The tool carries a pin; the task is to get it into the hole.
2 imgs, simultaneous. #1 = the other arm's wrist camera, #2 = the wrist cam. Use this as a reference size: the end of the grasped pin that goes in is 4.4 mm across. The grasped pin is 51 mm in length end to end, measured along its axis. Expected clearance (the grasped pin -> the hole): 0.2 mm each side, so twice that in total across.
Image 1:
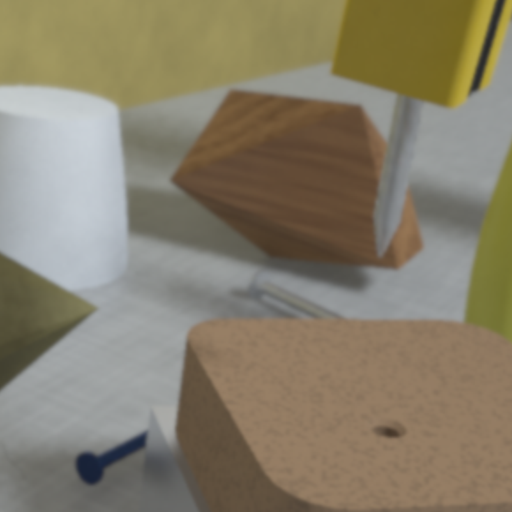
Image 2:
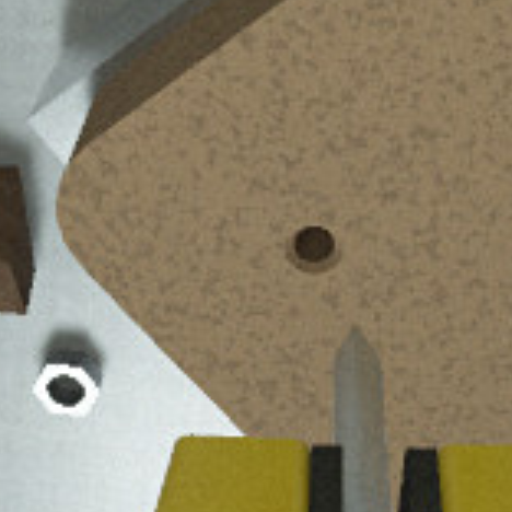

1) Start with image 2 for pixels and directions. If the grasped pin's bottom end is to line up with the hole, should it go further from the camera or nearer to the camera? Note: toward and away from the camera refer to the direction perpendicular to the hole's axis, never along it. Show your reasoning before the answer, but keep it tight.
Image 2: tip at (354, 326), hole at (314, 248)
Image 1: tip at (379, 256), hole at (386, 427)
Let g be the gap along the axis, d the offset away from image 2's camera, and s the offset to the right in image 2
s ≈ 4.0 mm
In image 2 it looks 7.4 mm out along the axis: 0.49 g + 0.87 d - 0.02 s = 7.4
In image 1 it looks 27.0 mm out along the axis: 0.89 g - 0.05 d + 0.45 s = 27.0
Solving: g = 27.9 mm, d = -7.1 mm
Answer: further
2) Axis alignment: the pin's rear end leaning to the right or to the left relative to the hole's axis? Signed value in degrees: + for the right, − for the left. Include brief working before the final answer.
Tip at (354, 326)
20 mm back along its center line: (361, 458)
If it were straight, that would be at (361, 458)
The difference has a component of 0.0 px to the right
At about 12.37 px/mm, that's 0.0 / 12.37 = 0.0 mm
Its rear end leans asin(0.0 / 20) = 0° that way
Answer: 0
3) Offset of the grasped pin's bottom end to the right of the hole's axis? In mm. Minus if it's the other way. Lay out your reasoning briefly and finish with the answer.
Tip at (354, 326), hole at (314, 248)
Gap along the axis ≈ 27.9 mm
Pushed straight in, it lands at (348, 193)
Its miss has a component of 35.2 px to the right
Scale that way ≈ 8.79 px/mm
Offset = 35.2 / 8.79 = 4.0 mm
Answer: 4.0
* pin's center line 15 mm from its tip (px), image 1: (396, 168)
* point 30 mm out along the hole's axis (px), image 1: (420, 260)
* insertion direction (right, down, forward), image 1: [-0.12, 0.93, 0.35]
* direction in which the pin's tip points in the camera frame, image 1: [-0.12, 0.93, 0.35]
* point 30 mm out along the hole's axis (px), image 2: (313, 401)
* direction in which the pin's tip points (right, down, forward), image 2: [0.02, -0.34, 0.94]
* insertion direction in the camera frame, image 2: [0.02, -0.34, 0.94]
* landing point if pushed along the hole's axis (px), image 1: (351, 406)
